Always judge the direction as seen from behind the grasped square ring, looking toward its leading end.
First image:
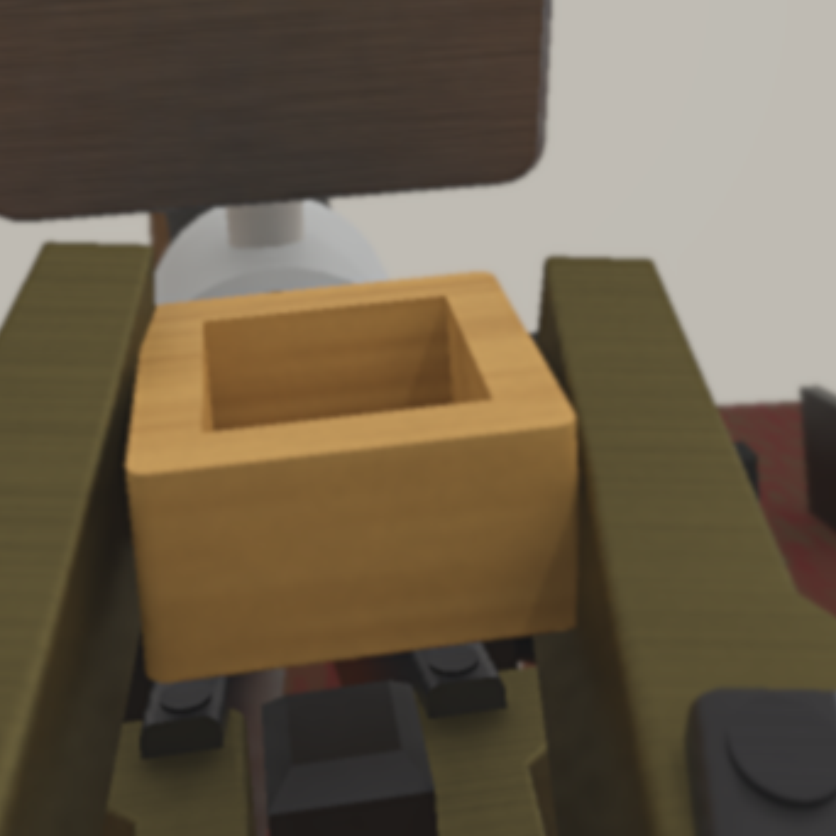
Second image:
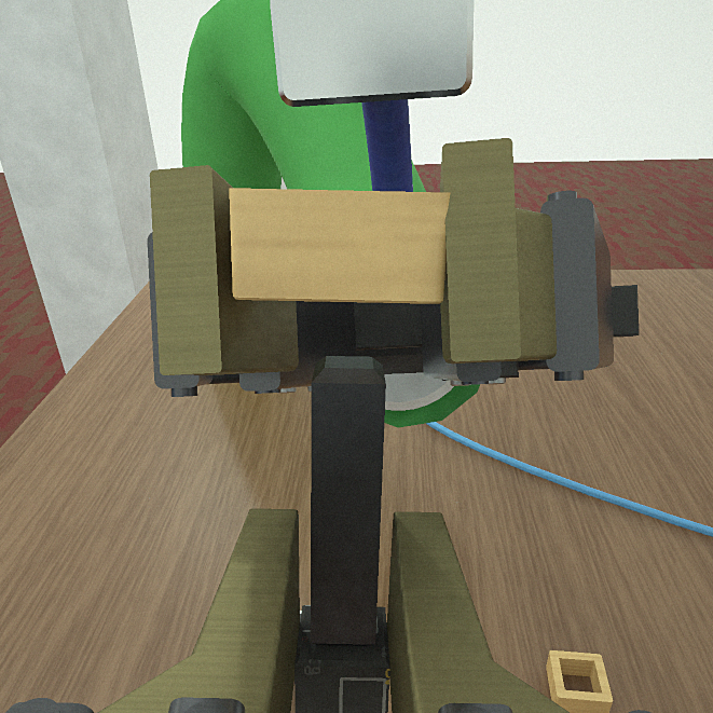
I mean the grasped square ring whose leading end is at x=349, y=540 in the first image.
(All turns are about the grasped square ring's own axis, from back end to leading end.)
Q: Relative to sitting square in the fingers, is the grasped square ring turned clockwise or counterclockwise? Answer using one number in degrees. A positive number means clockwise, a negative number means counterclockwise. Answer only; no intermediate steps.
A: -6.2
